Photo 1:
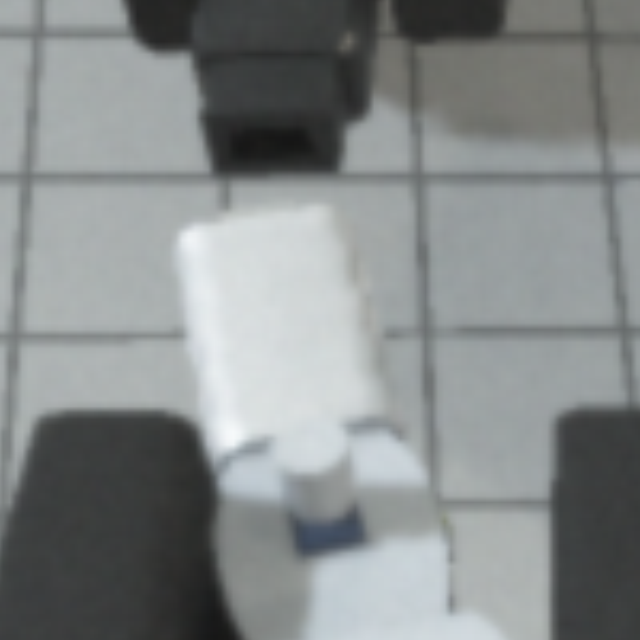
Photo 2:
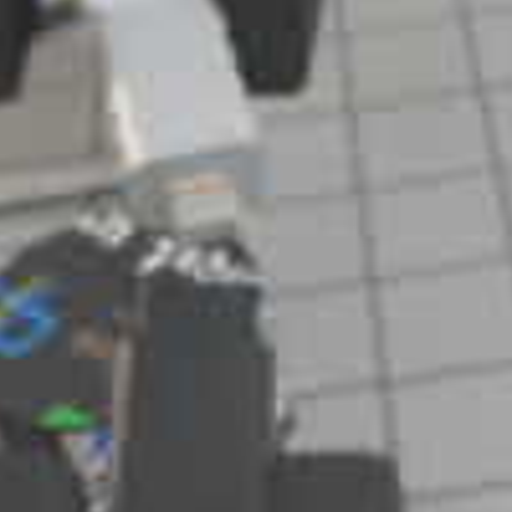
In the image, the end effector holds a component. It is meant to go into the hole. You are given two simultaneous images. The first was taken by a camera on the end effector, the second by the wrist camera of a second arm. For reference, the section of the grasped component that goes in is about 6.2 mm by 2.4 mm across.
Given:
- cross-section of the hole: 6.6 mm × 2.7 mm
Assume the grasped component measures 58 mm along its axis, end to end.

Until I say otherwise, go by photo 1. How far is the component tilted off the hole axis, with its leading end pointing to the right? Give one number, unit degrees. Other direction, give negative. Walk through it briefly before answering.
Leading end at (259, 218)
30 mm back along its center line: (329, 542)
If it were straight, that would be at (205, 568)
The difference has a component of 118.1 px to the right
At about 17.25 px/mm, that's 118.1 / 17.25 = 6.8 mm
Its rear end leans asin(6.8 / 30) = 13° that way, so its leading end points to the left
Answer: -13
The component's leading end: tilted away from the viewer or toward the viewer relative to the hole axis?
away
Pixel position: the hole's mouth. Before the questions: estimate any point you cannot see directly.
(271, 143)
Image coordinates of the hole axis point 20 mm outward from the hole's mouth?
(239, 349)
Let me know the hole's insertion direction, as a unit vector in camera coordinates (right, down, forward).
[0.00, -0.80, 0.60]
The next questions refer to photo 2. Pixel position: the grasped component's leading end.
(209, 231)
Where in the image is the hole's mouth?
(204, 303)
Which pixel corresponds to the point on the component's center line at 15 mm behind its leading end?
(175, 105)
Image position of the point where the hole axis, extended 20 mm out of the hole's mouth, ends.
(216, 129)
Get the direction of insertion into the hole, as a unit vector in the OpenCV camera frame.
[0.00, 0.86, -0.51]
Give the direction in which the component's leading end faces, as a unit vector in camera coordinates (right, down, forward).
[0.25, 0.85, -0.46]
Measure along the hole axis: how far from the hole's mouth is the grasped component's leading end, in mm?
7.8 mm
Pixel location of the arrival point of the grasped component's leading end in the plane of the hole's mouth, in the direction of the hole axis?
(204, 302)
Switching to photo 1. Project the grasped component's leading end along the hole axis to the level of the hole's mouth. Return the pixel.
(271, 142)
